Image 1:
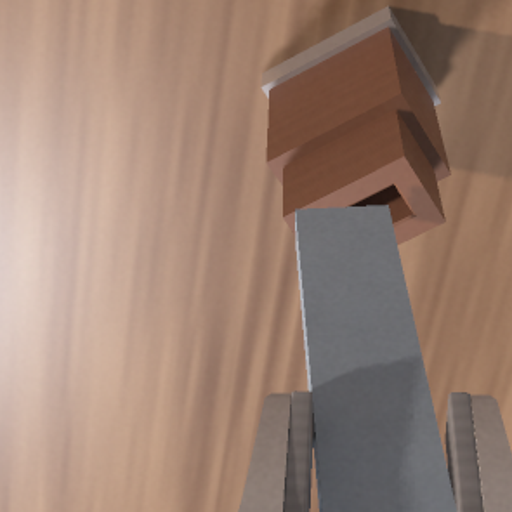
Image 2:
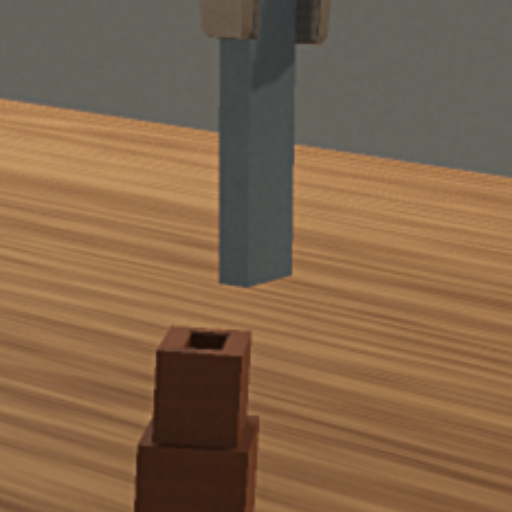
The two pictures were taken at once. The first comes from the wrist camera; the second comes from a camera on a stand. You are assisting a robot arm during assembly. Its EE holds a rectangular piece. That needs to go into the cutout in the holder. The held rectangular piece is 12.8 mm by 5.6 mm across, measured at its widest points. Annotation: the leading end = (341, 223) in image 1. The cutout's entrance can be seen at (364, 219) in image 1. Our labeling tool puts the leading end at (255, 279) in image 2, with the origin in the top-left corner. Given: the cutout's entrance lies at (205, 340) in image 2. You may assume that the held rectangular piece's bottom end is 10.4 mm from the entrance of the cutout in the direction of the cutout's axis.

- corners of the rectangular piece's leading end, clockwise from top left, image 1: (295, 209), (388, 205), (387, 238), (295, 242)
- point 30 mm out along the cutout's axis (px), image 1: (378, 353)
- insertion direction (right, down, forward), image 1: [-0.05, -0.47, 0.88]
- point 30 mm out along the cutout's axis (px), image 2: (215, 154)
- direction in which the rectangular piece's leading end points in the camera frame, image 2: [-0.03, 0.98, 0.20]
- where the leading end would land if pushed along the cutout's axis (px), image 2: (252, 343)
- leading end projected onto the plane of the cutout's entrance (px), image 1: (339, 184)
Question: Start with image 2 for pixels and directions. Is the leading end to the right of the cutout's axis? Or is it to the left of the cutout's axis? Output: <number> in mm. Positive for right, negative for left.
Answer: +7.4
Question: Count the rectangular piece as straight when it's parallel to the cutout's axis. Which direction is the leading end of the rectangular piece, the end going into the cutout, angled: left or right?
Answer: right
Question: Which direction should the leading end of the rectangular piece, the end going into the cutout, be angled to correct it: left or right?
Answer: left
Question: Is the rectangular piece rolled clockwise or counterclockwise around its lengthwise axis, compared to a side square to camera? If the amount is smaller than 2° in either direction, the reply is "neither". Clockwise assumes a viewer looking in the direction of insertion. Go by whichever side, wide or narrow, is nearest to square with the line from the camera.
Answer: clockwise
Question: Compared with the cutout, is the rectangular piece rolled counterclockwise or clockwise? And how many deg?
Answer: clockwise, 29.9°
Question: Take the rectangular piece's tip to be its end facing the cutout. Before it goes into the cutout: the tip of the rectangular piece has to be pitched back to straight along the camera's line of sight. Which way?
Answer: Toward the lens
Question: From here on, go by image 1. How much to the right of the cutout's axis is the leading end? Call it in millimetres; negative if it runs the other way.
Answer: -3.3
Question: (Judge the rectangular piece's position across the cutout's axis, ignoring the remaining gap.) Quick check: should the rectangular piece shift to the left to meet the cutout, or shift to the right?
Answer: It should shift to the right.
